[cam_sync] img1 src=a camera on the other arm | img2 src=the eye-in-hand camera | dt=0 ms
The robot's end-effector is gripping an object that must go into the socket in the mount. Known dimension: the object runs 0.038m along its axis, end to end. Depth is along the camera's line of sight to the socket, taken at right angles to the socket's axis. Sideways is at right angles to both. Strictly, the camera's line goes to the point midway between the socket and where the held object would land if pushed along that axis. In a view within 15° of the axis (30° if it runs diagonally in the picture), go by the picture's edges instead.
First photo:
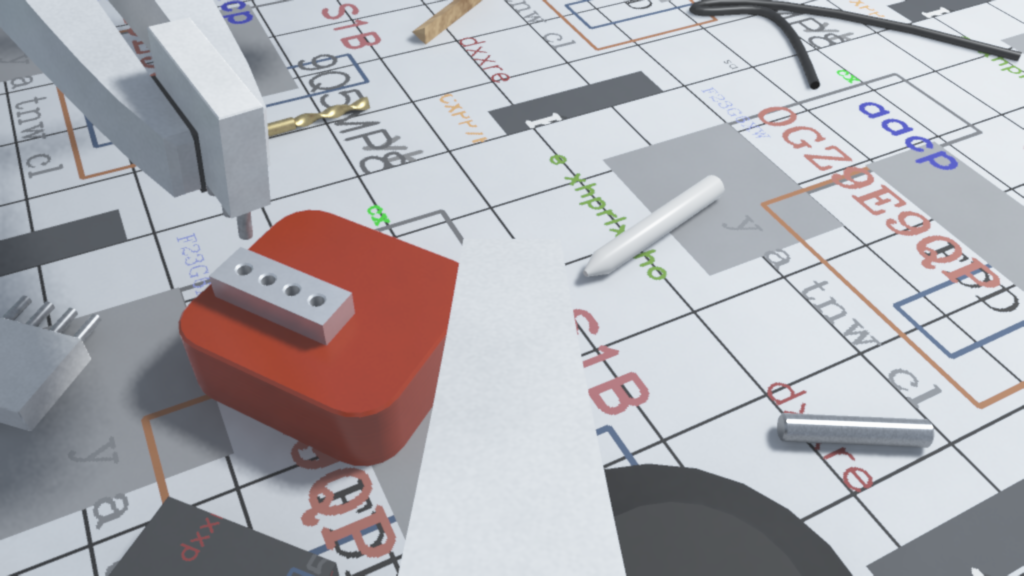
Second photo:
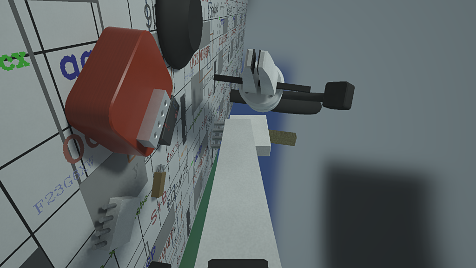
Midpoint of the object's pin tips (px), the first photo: (222, 202)
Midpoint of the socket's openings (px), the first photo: (279, 284)
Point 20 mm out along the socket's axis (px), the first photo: (266, 228)
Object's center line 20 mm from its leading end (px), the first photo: (212, 134)
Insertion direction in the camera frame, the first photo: [-0.03, 0.69, 0.72]
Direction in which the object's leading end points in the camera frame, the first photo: [-0.15, 0.65, 0.75]
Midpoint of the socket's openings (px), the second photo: (160, 118)
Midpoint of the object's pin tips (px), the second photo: (213, 134)
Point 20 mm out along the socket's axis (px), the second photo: (190, 122)
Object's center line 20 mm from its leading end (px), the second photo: (241, 134)
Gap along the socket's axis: 35 mm
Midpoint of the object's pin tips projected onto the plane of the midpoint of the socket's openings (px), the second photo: (164, 127)
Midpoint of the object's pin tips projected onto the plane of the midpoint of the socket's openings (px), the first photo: (250, 304)
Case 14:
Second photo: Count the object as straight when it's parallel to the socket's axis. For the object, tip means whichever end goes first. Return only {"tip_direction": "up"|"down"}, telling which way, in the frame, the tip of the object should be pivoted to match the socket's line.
{"tip_direction": "up"}
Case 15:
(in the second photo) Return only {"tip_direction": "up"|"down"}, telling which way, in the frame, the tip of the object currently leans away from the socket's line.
{"tip_direction": "down"}
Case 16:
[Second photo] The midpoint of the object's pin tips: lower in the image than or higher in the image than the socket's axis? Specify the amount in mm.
6 mm lower
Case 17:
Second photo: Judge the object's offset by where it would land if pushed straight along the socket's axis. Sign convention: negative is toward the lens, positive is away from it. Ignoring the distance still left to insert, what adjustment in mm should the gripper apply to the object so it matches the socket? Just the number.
-8
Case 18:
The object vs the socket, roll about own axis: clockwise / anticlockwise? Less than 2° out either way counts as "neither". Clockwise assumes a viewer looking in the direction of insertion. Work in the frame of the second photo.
Clockwise
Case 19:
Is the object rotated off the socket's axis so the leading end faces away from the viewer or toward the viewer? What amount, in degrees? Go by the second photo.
3° toward
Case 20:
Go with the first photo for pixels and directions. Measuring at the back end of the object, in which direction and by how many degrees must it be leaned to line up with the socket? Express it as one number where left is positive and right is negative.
+5°
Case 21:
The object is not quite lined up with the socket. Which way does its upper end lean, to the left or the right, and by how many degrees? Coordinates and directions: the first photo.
To the right, 5°
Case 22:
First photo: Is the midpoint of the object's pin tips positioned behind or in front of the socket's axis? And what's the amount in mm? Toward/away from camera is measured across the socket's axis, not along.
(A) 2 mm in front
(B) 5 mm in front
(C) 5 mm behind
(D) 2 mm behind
B
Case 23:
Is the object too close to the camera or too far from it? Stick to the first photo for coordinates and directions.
Too close
